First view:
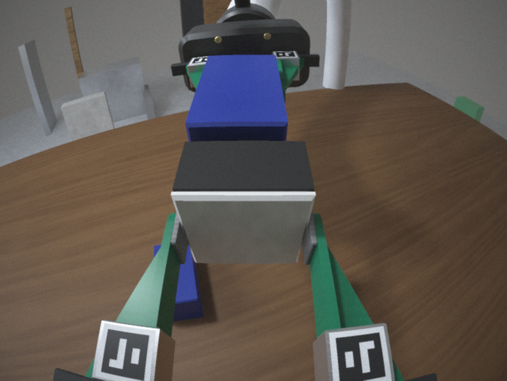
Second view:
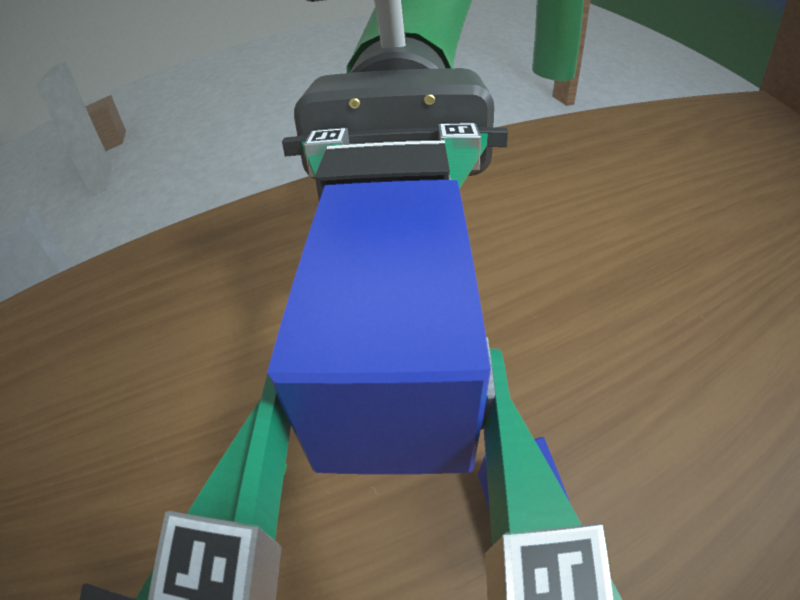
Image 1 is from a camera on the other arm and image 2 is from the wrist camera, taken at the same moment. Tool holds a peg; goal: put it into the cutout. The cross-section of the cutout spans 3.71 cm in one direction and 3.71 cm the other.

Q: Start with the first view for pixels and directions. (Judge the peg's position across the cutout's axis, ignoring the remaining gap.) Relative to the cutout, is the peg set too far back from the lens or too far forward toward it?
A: Too far forward toward the lens, 2.8 mm.
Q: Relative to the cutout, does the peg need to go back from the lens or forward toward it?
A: Back from the lens, 2.8 mm.
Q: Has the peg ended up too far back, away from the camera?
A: No
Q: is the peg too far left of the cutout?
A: yes
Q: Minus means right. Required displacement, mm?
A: -3.4 mm
